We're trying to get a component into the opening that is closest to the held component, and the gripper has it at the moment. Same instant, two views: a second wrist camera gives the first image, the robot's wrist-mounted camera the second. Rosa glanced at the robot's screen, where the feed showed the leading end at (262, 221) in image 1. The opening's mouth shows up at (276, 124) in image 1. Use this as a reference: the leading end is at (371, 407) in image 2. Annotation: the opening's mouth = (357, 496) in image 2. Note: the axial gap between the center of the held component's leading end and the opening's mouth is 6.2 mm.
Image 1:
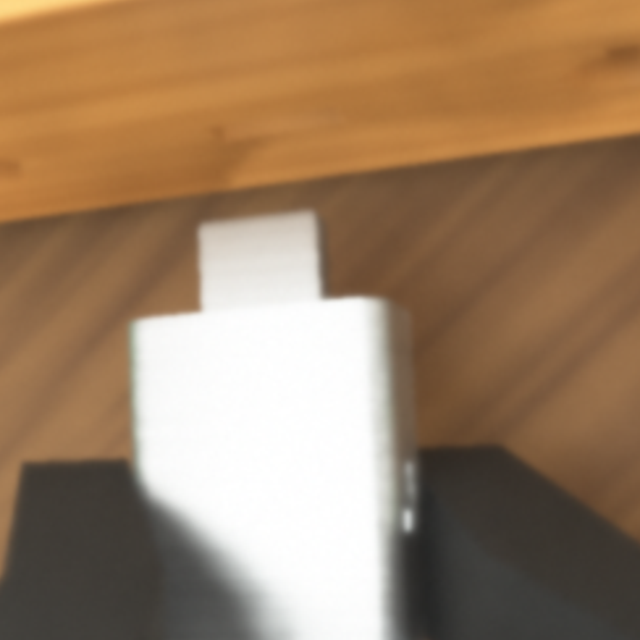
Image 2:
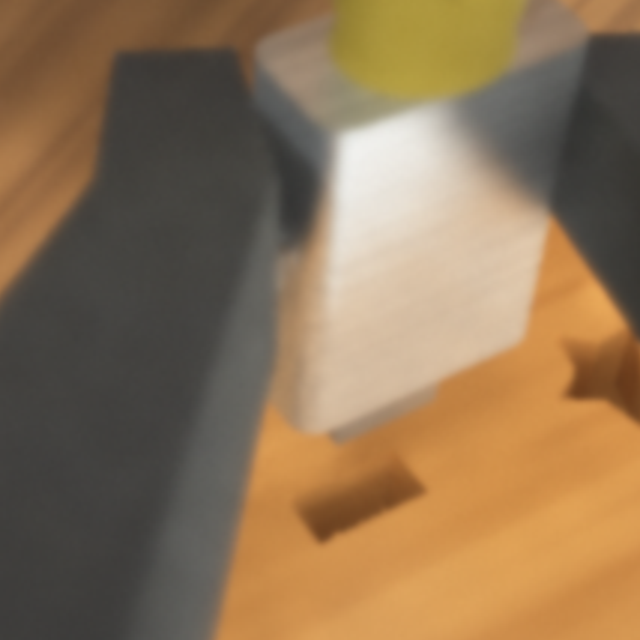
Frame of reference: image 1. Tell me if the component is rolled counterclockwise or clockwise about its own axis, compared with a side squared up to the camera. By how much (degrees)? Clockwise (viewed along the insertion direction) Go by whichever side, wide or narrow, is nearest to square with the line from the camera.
16° counterclockwise
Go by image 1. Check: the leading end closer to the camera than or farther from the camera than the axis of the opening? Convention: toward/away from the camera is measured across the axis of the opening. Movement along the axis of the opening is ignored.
Farther
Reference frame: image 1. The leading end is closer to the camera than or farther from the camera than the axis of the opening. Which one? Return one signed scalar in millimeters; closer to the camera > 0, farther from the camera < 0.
-2
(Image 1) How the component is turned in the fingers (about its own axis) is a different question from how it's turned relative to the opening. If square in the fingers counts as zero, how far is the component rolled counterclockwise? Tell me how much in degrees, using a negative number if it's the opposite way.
26
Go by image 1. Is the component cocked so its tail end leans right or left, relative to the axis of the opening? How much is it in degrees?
1° left
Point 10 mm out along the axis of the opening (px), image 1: (284, 265)
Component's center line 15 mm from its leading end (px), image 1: (272, 431)
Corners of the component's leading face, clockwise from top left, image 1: (202, 223), (311, 210), (323, 218), (216, 231)
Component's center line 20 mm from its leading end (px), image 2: (400, 199)
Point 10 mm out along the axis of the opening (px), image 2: (369, 403)
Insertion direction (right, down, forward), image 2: [0.03, 0.80, 0.61]
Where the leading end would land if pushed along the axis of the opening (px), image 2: (363, 464)
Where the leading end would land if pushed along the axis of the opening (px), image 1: (257, 135)
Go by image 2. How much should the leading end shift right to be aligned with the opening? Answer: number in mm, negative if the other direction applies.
0
